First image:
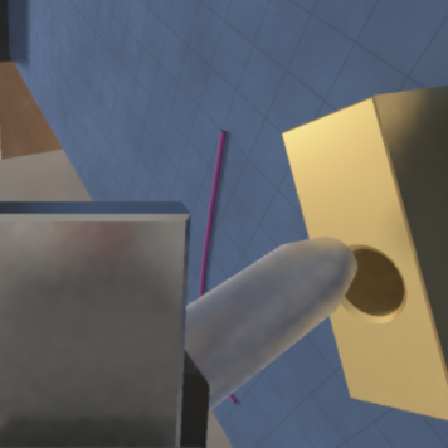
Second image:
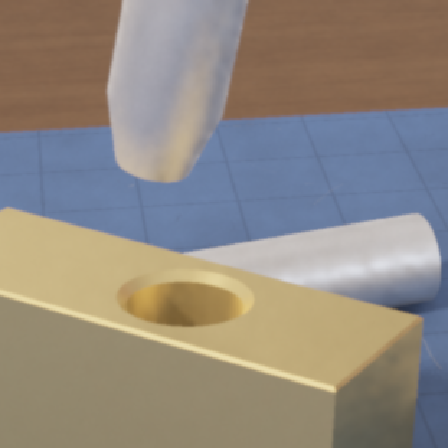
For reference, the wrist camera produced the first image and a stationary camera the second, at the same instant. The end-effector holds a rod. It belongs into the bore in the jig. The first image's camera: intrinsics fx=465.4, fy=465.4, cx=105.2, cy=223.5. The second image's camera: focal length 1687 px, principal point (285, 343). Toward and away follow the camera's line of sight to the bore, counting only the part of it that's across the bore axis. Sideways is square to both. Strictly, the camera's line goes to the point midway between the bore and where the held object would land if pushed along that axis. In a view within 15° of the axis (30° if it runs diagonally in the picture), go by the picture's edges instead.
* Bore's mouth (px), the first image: (365, 283)
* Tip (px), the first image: (332, 259)
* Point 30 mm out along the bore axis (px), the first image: (307, 307)
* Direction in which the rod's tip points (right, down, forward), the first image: [0.81, -0.39, 0.44]
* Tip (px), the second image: (153, 164)
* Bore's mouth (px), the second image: (185, 297)
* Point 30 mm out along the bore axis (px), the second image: (187, 162)
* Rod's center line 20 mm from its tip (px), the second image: (170, 78)
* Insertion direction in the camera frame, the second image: [-0.04, 0.90, 0.44]
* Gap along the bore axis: 23.9 mm
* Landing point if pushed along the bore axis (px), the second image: (152, 267)
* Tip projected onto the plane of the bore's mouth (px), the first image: (379, 242)
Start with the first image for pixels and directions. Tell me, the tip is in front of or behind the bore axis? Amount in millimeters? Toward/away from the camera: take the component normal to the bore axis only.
In front, 12.9 mm
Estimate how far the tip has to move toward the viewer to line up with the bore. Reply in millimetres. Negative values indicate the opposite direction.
-12.9
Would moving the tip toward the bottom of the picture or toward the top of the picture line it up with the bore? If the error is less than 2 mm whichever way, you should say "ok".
Down
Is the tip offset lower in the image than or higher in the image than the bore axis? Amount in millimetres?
Higher, 11.3 mm
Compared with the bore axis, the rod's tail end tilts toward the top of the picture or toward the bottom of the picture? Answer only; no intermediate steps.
Down
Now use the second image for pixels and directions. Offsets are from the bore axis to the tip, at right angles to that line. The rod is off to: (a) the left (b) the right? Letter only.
a
